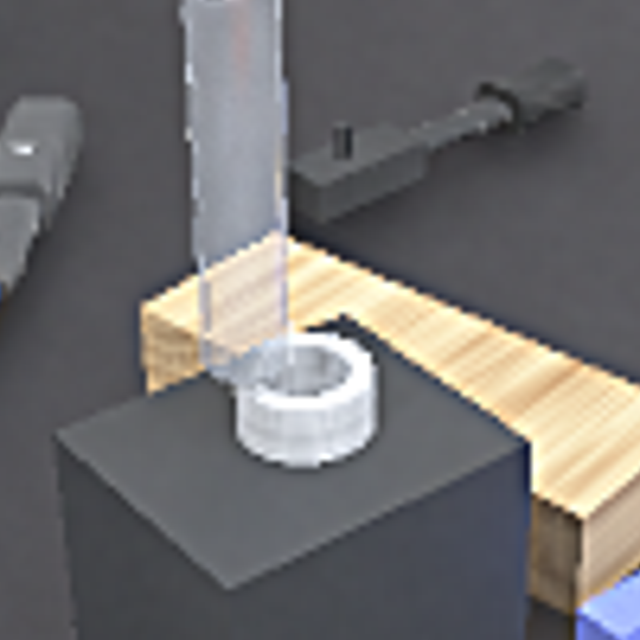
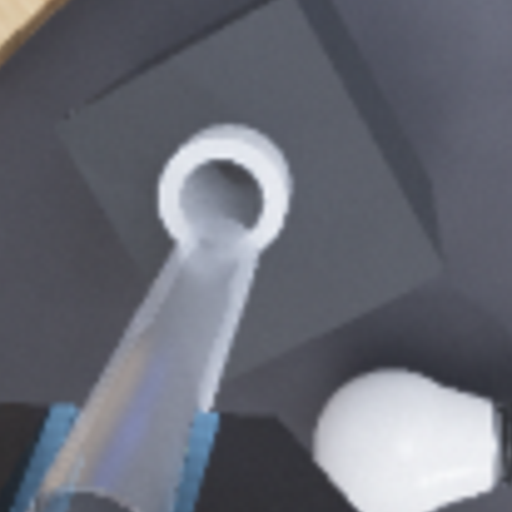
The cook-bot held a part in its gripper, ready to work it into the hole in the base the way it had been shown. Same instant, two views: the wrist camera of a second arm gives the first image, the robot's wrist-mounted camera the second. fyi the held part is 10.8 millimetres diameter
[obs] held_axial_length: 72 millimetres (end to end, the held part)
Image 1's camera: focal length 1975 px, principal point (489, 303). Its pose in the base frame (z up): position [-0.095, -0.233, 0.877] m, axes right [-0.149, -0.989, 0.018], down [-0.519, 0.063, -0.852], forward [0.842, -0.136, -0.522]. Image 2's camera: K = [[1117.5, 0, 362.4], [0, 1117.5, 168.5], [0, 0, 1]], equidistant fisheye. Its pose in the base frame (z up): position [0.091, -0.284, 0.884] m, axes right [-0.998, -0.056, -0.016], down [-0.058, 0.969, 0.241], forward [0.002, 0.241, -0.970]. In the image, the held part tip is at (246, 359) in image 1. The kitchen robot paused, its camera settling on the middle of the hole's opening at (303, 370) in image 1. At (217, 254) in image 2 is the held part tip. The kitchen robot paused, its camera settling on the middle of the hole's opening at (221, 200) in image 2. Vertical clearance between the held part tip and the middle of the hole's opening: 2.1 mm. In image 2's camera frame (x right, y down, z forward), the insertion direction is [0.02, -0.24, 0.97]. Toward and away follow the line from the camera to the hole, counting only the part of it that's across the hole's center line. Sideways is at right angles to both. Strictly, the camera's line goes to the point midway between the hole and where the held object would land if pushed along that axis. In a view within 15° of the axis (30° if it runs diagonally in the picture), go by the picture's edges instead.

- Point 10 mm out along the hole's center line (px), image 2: (210, 222)
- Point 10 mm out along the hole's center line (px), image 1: (301, 301)
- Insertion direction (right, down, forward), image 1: [-0.02, 0.85, 0.52]

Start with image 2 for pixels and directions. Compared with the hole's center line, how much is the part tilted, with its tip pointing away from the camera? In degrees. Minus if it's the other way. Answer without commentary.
+1
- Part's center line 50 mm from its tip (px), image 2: (145, 417)
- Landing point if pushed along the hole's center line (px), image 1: (247, 373)
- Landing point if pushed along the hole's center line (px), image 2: (219, 249)
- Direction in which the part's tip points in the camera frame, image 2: [0.01, -0.23, 0.97]
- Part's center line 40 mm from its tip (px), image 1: (234, 62)

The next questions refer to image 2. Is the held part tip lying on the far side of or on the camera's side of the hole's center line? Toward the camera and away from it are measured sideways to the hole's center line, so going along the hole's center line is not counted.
Far side

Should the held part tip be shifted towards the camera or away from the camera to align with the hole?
Towards

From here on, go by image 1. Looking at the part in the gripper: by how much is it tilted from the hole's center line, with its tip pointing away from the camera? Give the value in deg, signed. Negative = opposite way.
0
